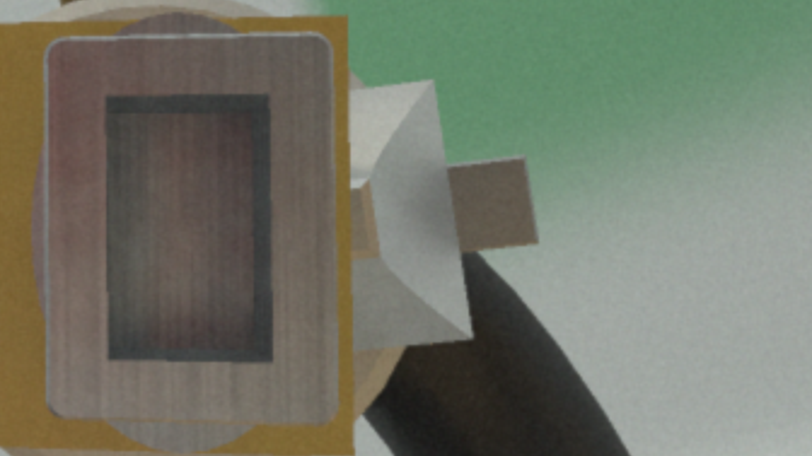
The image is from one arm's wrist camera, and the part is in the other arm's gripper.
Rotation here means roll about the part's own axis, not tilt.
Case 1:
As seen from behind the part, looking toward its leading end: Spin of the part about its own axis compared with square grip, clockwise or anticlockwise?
Anticlockwise
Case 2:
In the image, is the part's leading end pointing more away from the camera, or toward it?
Toward
